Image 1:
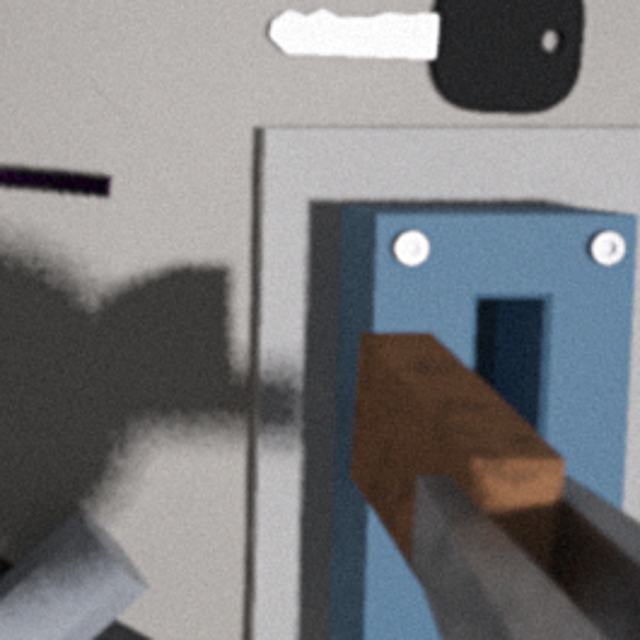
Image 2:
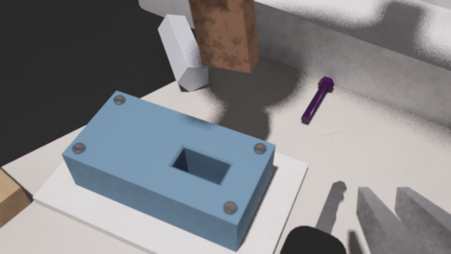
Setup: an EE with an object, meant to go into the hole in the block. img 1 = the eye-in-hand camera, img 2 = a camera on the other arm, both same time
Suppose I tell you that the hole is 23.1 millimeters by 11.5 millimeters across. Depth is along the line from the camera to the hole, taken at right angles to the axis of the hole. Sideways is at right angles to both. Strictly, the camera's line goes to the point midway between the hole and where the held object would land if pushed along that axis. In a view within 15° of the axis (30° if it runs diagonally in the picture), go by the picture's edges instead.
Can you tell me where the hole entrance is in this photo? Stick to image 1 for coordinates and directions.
(509, 367)
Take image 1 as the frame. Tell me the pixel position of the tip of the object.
(387, 401)
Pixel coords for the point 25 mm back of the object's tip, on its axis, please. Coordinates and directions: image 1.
(442, 468)
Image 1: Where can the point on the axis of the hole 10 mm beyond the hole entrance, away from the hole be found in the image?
(532, 377)
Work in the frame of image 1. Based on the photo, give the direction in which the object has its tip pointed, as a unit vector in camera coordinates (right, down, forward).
[0.00, -0.26, 0.97]
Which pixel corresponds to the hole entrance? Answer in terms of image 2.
(201, 164)
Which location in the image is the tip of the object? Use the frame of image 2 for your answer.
(231, 63)
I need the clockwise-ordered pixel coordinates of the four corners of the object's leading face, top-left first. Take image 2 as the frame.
(214, 54), (256, 61), (249, 73), (206, 65)
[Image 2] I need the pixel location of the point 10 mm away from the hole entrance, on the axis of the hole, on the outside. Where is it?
(200, 150)
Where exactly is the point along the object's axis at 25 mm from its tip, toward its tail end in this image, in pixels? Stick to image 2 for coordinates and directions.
(222, 10)
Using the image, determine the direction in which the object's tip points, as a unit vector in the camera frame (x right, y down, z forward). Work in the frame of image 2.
[0.14, 0.69, 0.71]
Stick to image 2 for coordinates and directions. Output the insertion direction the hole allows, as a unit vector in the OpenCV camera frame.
[0.01, 0.65, 0.76]
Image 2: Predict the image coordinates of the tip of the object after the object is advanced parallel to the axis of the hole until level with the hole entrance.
(230, 117)
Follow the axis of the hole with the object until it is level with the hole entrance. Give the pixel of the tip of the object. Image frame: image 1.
(332, 363)
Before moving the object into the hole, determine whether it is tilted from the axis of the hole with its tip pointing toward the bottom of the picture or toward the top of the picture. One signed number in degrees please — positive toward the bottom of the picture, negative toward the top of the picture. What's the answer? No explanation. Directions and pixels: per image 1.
-7
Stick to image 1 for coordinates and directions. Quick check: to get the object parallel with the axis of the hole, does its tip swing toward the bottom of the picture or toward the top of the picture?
Down
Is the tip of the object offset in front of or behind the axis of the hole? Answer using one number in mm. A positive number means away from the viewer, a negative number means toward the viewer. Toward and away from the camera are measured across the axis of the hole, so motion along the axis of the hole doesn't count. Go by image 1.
-26.7
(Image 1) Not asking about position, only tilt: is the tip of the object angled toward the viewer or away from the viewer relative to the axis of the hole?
Toward
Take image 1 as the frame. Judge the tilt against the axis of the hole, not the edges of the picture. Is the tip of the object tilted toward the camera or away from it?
toward
